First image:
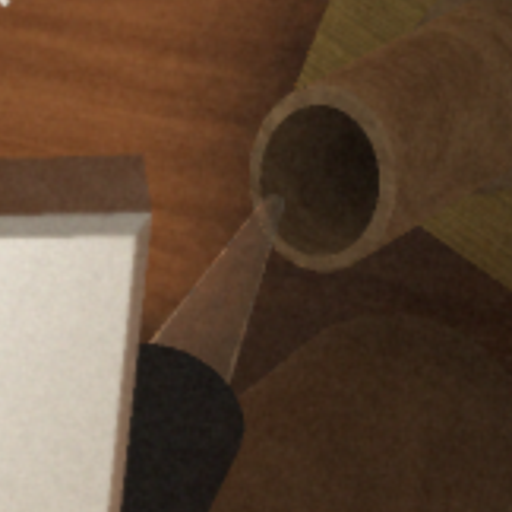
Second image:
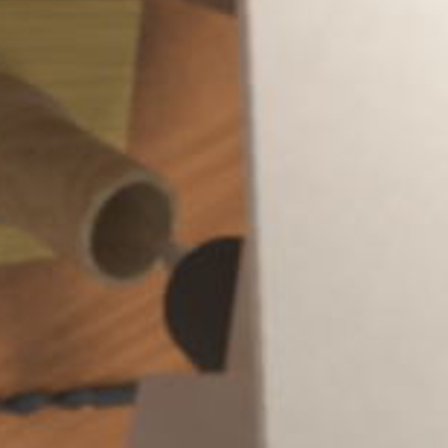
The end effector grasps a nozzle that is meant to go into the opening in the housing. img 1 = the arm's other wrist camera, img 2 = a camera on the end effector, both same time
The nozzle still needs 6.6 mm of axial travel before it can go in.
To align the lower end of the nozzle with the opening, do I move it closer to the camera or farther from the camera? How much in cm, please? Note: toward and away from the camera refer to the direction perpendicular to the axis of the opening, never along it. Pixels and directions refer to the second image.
0.0 cm
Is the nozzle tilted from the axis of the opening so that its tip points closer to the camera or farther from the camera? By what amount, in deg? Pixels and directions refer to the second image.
Farther, 24°
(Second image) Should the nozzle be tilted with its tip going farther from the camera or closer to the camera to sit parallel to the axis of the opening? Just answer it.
Closer
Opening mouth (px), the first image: (317, 182)
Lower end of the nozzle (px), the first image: (274, 202)
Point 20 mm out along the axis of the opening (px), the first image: (199, 248)
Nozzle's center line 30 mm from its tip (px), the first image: (168, 402)
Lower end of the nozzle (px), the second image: (162, 246)
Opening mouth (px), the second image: (132, 231)
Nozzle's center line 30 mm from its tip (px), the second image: (222, 299)
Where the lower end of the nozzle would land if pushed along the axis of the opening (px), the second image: (136, 229)
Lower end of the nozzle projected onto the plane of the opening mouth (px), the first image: (311, 181)
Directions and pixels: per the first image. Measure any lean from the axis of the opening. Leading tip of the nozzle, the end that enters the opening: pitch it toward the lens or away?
Toward the lens
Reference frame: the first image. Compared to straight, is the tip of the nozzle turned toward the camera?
No
